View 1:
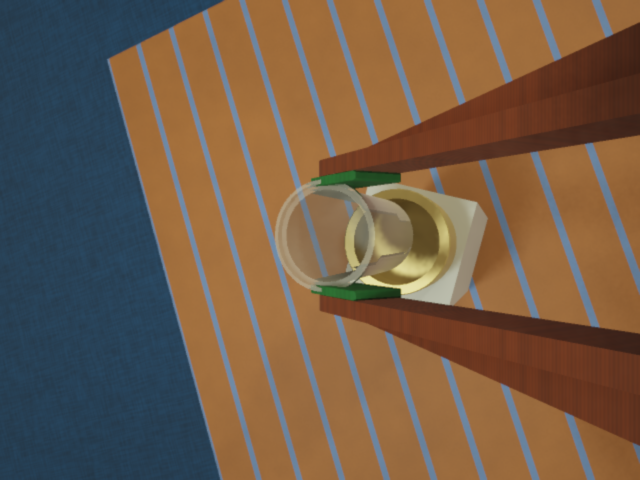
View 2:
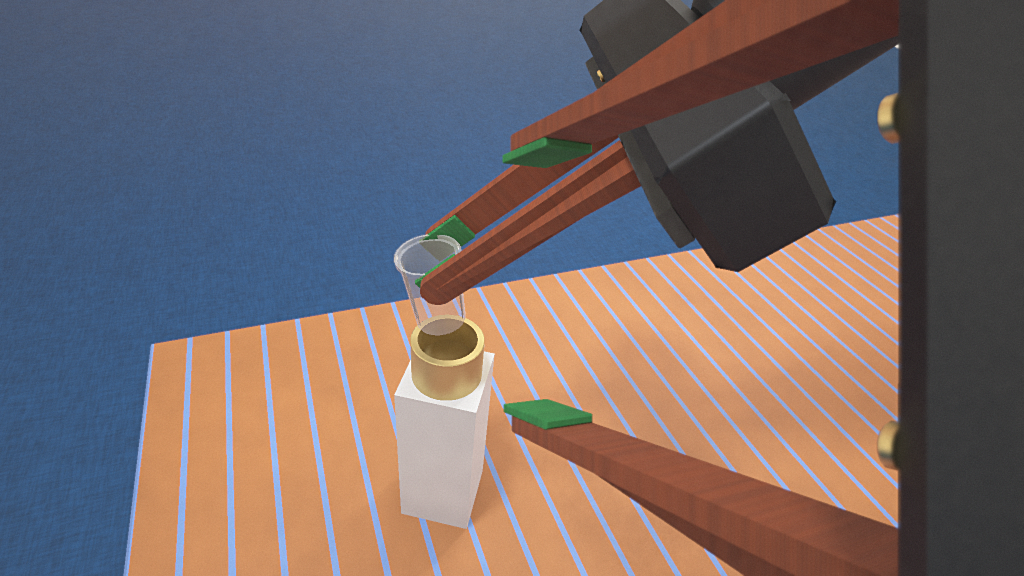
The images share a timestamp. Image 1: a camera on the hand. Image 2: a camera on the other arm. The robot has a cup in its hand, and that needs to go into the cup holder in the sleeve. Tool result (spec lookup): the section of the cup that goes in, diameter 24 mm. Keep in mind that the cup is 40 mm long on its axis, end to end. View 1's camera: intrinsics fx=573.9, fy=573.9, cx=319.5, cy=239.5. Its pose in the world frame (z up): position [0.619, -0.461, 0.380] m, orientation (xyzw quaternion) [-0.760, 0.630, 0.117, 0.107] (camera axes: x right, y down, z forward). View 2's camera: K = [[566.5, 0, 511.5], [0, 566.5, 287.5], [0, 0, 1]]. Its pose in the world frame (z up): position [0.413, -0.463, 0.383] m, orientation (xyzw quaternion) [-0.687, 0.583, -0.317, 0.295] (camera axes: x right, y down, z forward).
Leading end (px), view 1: [378, 235]
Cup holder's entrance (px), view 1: [395, 241]
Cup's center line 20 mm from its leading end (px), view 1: [352, 235]
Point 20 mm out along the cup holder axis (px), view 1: [383, 241]
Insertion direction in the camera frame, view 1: [0.31, 0.02, 0.95]
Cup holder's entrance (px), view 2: [447, 338]
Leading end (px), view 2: [441, 317]
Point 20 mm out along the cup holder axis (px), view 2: [448, 308]
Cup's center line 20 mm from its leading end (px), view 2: [434, 286]
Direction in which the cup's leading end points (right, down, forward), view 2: [0.07, 0.76, 0.65]
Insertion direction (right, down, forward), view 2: [-0.09, 0.78, 0.62]
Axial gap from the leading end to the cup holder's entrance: 12.3 mm
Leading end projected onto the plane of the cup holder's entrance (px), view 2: [440, 335]
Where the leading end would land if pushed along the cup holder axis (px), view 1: [385, 236]

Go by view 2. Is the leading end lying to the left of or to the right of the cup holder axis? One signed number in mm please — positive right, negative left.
-3.5

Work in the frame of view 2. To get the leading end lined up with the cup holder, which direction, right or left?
Right

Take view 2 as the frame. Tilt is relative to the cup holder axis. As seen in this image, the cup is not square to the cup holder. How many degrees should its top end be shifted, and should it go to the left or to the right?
9 degrees, to the right

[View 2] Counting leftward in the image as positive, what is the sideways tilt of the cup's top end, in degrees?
9°

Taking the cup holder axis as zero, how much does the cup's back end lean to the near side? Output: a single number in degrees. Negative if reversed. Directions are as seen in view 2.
1

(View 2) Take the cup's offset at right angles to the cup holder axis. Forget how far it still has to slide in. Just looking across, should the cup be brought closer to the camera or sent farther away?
closer

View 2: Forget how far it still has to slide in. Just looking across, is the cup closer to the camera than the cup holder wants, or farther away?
farther away

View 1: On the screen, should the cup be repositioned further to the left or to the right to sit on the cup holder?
It should be repositioned further to the right.

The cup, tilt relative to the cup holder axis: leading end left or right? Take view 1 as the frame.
Right
